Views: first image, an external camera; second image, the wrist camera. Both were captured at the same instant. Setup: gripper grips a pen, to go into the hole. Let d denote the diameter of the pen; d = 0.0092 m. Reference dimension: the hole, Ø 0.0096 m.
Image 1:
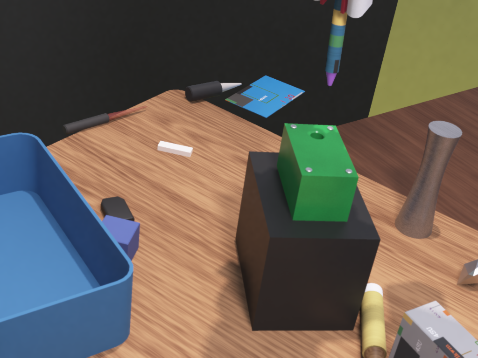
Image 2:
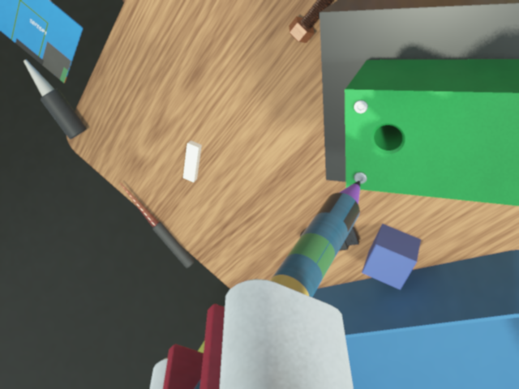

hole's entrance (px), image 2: (387, 139)
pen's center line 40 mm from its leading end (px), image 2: (301, 273)
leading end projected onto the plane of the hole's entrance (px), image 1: (319, 133)
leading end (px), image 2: (358, 182)
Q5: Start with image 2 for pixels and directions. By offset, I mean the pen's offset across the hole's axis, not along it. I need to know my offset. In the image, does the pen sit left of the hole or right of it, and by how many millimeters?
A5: Left of it, 3.0 mm
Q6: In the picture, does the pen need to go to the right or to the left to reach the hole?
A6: It needs to go to the right.
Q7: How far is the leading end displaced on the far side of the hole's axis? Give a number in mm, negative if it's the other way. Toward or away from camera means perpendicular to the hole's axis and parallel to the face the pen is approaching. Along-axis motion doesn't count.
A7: -1.2
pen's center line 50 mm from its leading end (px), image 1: (339, 17)
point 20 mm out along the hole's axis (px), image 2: (377, 165)
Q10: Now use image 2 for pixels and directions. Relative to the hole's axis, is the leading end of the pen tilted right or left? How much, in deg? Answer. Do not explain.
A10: right, 5°
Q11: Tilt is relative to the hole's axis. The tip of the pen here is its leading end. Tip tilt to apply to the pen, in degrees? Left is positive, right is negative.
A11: +5°
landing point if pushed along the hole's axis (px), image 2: (380, 132)
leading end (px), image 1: (328, 89)
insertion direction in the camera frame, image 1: [-0.12, 0.82, 0.56]
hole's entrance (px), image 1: (317, 135)
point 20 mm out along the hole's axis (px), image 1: (322, 110)
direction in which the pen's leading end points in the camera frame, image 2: [0.47, -0.51, 0.72]
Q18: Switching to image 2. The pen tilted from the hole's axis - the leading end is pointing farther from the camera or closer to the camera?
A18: closer
